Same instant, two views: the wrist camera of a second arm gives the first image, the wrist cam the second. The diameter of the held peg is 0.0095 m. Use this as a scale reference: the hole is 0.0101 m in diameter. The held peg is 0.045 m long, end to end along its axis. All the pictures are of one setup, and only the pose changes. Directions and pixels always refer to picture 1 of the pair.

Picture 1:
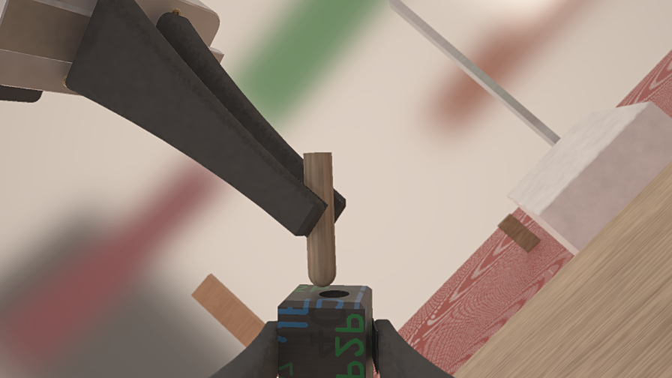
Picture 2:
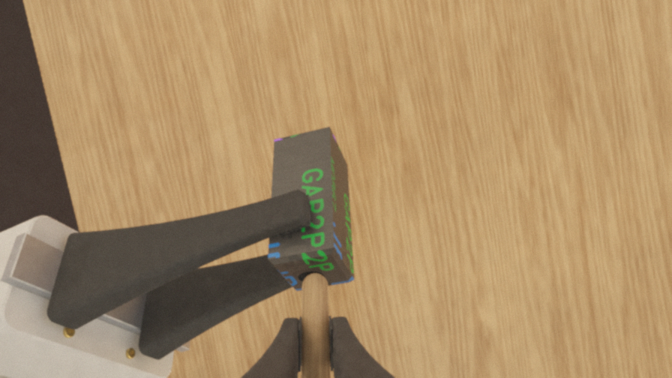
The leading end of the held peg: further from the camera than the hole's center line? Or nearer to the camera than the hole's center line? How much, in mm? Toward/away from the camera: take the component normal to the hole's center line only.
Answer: Further, 4 mm

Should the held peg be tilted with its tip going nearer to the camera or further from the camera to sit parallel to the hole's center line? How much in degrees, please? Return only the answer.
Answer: Further, 1°

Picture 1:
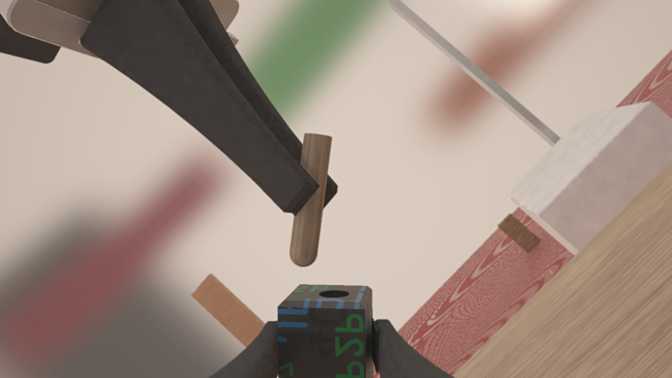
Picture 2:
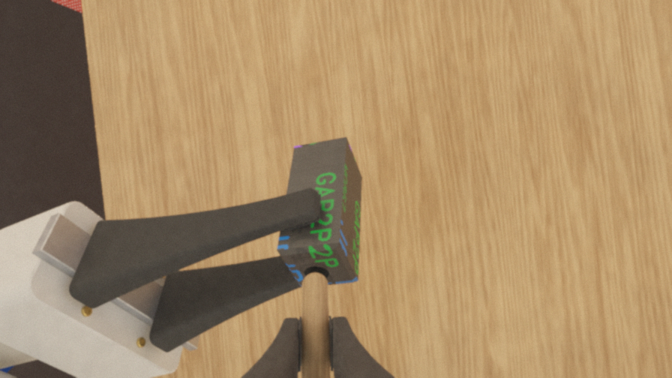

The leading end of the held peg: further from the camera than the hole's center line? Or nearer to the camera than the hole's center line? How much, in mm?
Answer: Further, 6 mm

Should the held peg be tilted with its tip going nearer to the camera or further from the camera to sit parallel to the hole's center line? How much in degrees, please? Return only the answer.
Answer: Further, 2°
